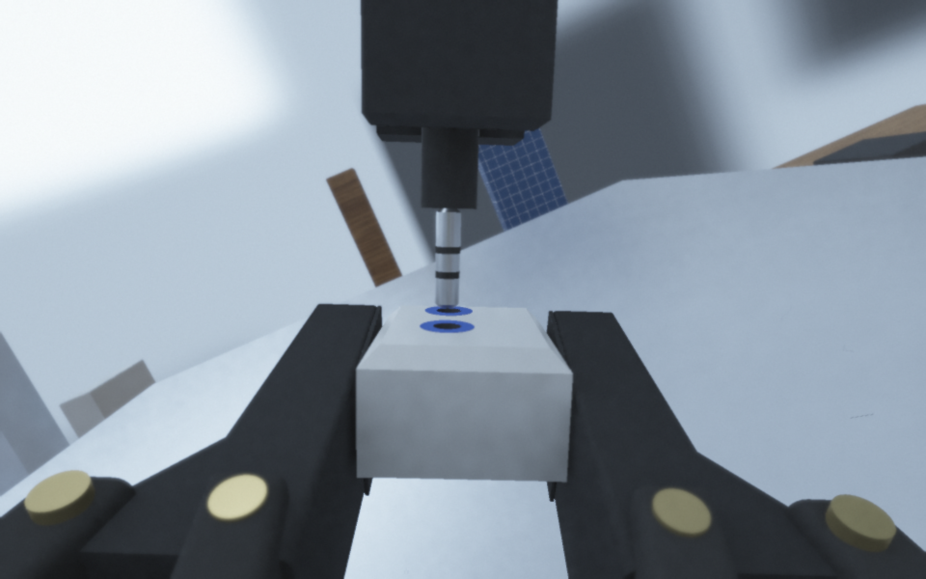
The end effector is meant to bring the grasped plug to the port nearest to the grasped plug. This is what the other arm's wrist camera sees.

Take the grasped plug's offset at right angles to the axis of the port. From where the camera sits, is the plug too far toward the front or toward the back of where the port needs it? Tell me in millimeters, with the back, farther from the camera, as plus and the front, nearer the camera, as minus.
+2.9 mm
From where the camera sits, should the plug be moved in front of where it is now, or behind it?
in front
